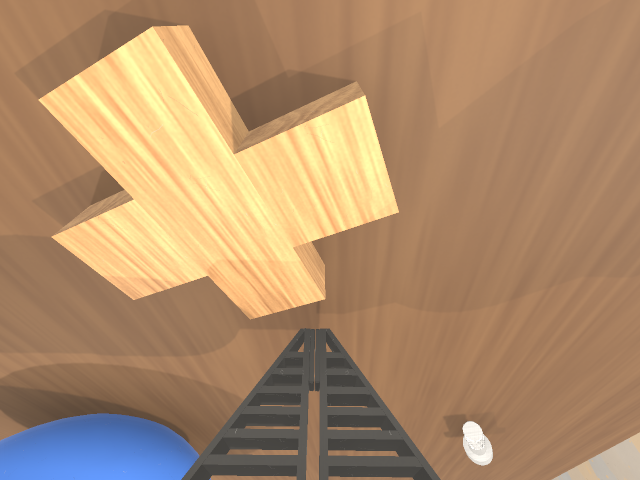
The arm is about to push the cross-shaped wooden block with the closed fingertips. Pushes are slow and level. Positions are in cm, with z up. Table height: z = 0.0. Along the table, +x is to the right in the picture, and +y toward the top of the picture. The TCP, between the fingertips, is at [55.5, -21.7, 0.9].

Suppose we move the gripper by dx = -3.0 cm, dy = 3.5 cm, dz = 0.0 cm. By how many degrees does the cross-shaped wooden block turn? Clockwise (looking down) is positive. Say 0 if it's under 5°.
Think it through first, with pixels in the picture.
The push goes from [315, 333] to [222, 273].
In the picture, it goes mostly left.
The center of mass is at [226, 208].
The push's line passes below the center of mass.
Pushing left, below the center of mass, turns it clockwise.
Answer: 22

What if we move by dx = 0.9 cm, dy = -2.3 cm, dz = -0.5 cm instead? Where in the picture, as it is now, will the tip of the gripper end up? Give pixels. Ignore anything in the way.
[334, 351]

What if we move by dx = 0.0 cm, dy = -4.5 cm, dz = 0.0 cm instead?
[316, 383]
